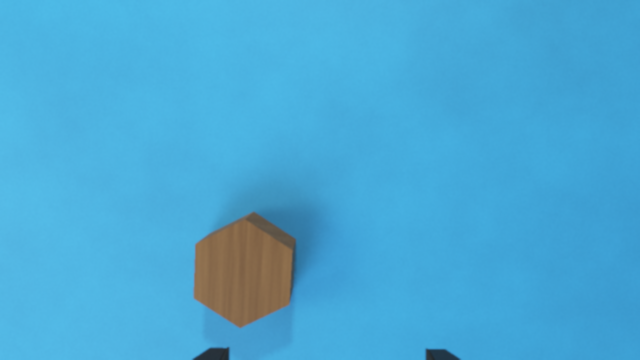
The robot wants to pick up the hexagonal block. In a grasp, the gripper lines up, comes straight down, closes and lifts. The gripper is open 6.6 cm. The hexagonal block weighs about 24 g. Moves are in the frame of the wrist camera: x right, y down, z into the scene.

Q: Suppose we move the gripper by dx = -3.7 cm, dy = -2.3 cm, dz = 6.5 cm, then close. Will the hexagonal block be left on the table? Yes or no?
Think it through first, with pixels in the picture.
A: Open fingertips: (185, 251) and (316, 251)
Their height above the table: 0.9 cm
Way in: clear.
The fingers overlap it by 1.4 cm from their tips.
Width at the pads: 4.5 cm
Once gripped, the pads press on it head-on.
Weight: about 24 g
Center of mass: (247, 267), 0.7 cm horizontally from the middle of where it's gripped
The pads can hold that.
Answer: No
